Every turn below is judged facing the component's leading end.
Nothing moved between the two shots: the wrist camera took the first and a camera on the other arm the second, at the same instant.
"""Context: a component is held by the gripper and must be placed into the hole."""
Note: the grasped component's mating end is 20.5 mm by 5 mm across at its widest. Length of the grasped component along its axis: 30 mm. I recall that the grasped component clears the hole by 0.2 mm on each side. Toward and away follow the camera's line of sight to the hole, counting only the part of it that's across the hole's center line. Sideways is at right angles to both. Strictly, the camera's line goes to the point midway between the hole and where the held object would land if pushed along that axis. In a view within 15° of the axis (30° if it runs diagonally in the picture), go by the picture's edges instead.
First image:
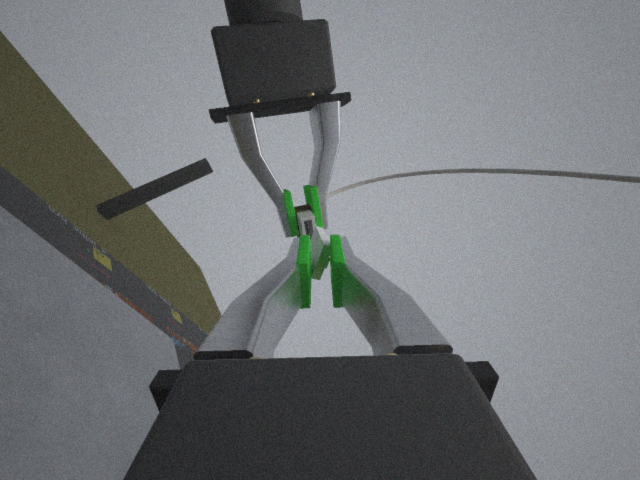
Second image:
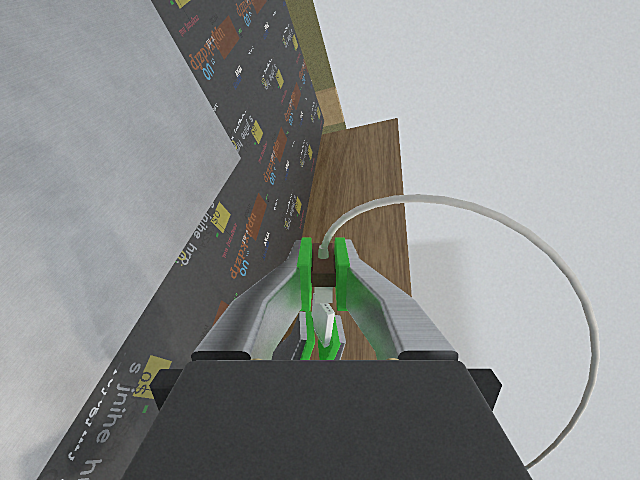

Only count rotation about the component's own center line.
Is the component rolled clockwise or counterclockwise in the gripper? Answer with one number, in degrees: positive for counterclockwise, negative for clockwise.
21

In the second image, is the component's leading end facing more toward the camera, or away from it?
Toward

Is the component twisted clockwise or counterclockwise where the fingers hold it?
Counterclockwise
